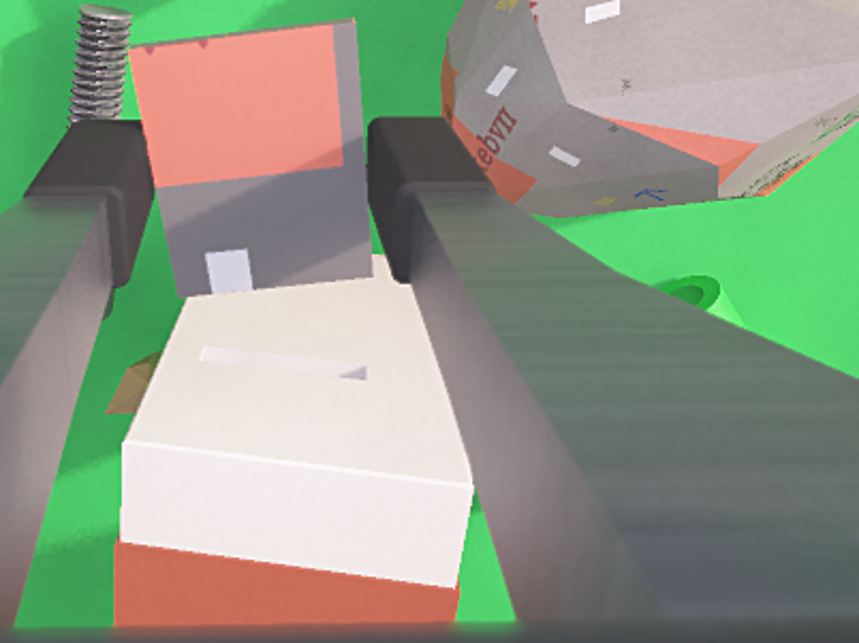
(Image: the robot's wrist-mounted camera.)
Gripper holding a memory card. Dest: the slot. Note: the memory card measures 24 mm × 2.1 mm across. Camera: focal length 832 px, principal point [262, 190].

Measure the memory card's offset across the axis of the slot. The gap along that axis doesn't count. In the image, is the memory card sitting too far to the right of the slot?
No
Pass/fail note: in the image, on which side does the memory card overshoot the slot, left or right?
Left
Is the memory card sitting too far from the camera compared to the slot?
No
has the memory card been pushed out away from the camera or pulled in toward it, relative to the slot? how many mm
pulled in toward the camera, 22.5 mm
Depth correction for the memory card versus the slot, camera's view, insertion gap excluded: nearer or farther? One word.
farther
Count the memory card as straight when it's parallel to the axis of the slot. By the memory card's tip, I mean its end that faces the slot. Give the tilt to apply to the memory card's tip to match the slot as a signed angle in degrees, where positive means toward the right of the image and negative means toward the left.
-10°
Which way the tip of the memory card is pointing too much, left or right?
It points too much to the right.
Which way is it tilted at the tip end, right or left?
right
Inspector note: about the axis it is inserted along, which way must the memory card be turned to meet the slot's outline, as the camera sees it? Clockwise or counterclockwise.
clockwise
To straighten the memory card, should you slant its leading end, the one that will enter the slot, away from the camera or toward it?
toward
